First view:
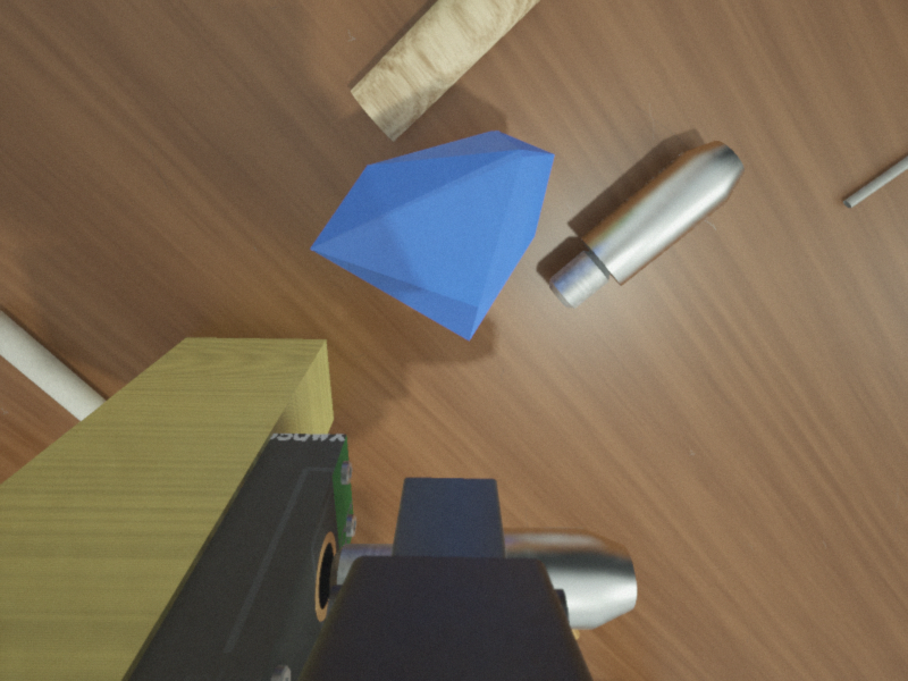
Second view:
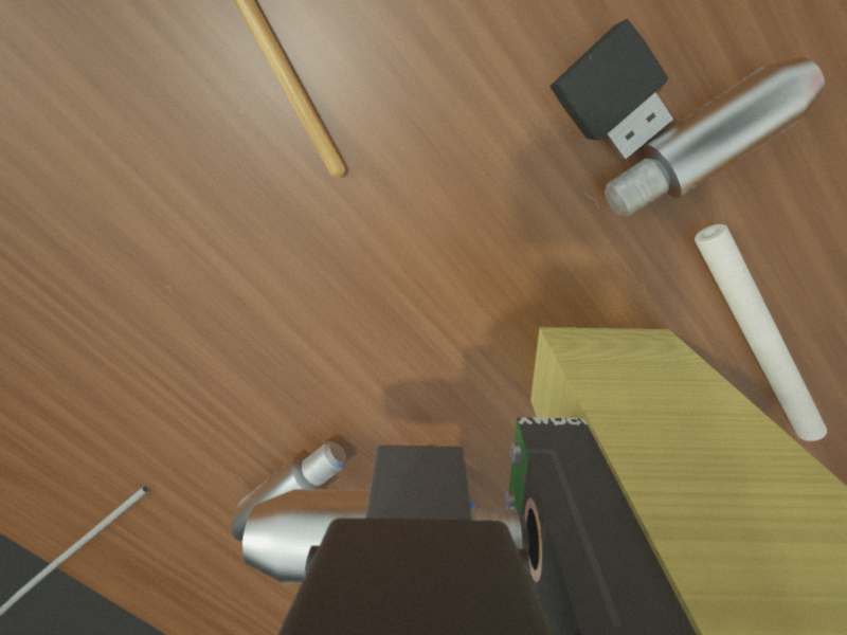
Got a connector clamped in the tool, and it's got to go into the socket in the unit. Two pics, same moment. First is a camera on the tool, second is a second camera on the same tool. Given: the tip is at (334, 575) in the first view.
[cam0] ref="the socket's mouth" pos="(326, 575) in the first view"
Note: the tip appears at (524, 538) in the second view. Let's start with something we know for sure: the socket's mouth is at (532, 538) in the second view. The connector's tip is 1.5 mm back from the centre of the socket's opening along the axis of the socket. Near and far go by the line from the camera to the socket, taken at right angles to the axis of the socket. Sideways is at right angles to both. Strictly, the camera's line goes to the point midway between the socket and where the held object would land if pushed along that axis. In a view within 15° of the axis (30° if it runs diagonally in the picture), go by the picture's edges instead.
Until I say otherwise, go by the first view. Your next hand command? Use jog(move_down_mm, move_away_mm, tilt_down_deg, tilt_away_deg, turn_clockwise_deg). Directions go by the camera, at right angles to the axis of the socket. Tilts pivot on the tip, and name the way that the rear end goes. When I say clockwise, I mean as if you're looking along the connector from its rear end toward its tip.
jog(0.0, 0.1, 0, 0, 0)
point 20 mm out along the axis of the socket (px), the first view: (439, 576)
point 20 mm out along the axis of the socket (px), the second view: (426, 536)
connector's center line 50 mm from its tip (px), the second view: (260, 533)
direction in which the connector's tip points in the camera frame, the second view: [1.00, 0.01, -0.01]
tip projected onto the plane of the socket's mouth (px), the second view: (532, 538)
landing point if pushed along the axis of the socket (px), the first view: (326, 575)
